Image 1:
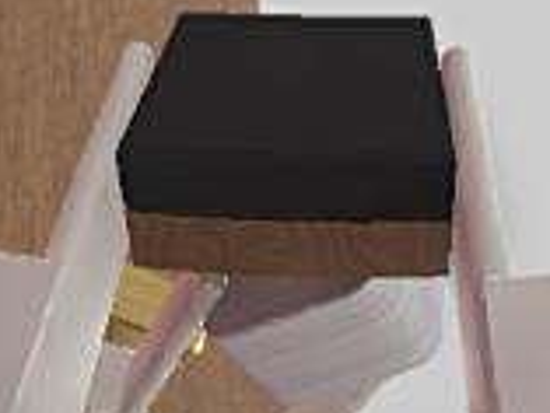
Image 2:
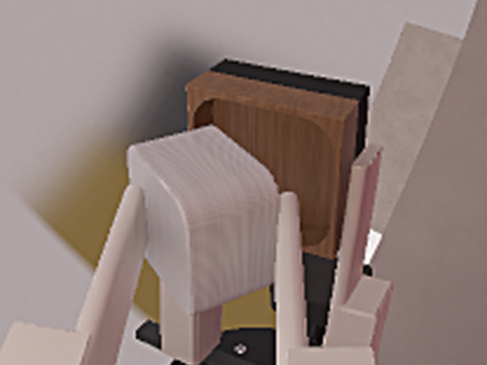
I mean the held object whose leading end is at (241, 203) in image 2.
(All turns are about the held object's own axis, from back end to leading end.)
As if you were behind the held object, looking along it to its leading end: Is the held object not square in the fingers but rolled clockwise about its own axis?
no
